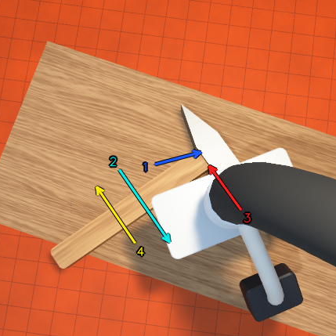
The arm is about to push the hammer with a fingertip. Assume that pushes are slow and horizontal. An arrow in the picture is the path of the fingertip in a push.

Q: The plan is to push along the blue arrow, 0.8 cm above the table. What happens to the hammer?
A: It slides along with almost no turn.
